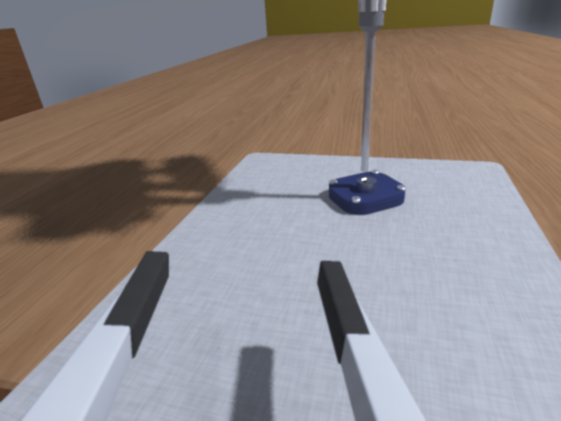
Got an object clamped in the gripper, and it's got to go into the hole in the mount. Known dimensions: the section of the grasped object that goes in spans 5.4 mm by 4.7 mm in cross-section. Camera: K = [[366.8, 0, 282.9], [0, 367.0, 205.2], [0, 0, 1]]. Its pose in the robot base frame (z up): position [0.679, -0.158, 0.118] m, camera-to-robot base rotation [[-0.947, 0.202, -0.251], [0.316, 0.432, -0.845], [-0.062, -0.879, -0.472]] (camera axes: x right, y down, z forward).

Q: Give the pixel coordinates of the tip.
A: [364, 170]
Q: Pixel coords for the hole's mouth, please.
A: [366, 180]
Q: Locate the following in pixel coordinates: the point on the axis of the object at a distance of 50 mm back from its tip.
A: [367, 92]
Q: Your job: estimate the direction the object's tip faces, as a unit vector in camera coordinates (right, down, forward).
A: [0.06, 0.88, 0.47]
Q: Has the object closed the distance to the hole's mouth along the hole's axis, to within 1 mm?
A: No
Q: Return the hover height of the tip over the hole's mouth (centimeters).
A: 0.5 cm
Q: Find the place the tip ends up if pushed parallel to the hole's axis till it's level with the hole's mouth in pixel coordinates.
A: [364, 177]
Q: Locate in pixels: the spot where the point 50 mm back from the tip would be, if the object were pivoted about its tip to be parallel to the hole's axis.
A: [367, 92]
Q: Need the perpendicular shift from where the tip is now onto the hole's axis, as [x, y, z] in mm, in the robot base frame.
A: [0.9, 5.0, 0.0]
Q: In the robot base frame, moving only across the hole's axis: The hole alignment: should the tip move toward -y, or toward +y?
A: +y
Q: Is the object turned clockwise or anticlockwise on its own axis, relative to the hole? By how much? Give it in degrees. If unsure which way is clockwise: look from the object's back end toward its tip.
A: Hard to tell from this view: probably between 11° clockwise and 44° anticlockwise. I'd look again from closer, or from another side.
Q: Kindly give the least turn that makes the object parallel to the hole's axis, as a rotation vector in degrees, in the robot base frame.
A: [0, 0, 0]
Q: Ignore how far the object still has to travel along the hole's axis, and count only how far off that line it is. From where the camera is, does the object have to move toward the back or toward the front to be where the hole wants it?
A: front
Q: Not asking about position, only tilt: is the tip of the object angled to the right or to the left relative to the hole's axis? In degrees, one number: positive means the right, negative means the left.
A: 0
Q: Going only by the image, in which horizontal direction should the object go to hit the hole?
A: Rightward
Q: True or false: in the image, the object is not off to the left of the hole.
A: False
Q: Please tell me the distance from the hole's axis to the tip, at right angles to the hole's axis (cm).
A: 0.5 cm
